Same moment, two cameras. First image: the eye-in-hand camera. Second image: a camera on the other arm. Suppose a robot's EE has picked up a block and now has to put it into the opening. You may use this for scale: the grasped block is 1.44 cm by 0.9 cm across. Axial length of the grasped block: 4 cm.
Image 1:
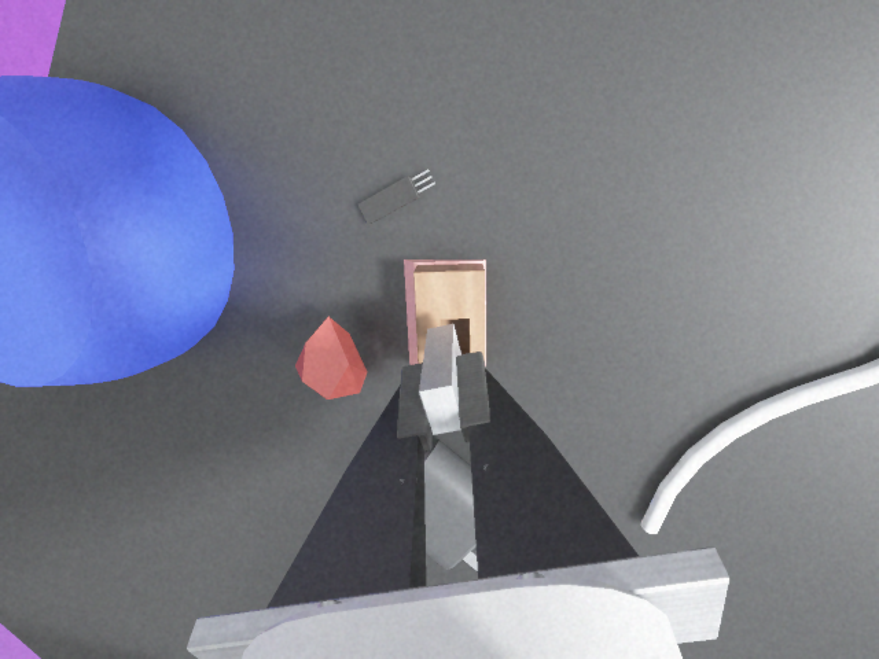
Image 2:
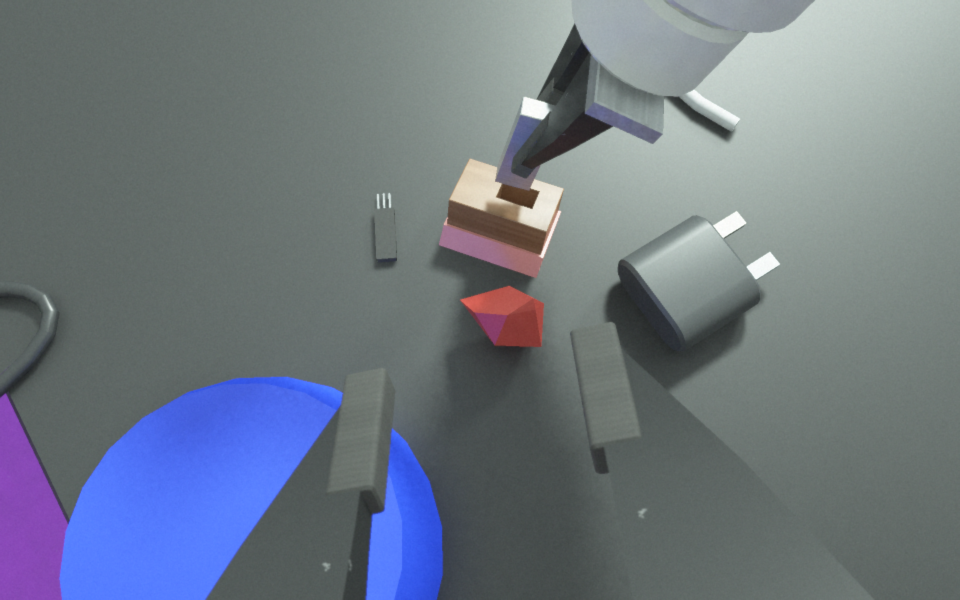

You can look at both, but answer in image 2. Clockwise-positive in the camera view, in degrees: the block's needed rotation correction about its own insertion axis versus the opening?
12°

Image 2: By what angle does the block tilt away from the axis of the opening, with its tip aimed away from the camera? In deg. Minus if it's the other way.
2

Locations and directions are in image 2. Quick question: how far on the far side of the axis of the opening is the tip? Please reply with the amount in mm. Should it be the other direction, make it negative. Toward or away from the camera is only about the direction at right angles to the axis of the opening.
-3

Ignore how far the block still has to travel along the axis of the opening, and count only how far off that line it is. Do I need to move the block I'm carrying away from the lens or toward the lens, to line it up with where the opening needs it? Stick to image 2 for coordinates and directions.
I need to move it away from the lens.

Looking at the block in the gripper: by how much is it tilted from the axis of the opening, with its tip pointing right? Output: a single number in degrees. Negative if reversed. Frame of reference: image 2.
-8

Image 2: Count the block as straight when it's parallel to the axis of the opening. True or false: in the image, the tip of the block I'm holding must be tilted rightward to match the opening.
True

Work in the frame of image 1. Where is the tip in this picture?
(445, 344)

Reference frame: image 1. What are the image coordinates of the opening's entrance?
(455, 340)

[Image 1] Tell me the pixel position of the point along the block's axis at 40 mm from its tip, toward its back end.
(441, 411)

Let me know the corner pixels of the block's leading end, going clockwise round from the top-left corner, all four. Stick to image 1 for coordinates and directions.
(427, 328), (453, 323), (462, 359), (437, 364)

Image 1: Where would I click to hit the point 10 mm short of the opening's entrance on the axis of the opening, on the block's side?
(455, 349)

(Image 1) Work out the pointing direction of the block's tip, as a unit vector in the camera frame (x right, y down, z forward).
[0.04, -0.42, 0.90]

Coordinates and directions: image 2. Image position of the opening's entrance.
(517, 194)

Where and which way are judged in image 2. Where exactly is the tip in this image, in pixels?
(513, 178)

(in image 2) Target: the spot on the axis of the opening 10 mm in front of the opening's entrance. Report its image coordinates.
(520, 178)

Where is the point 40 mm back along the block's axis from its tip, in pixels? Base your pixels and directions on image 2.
(541, 110)

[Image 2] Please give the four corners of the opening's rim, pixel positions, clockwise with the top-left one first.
(503, 179), (540, 191), (532, 209), (495, 197)

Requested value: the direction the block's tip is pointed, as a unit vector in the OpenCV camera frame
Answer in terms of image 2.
[-0.21, 0.49, 0.85]

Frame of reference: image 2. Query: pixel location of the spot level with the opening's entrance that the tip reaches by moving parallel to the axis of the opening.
(509, 197)

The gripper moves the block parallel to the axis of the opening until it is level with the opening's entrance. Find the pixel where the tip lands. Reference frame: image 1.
(446, 333)
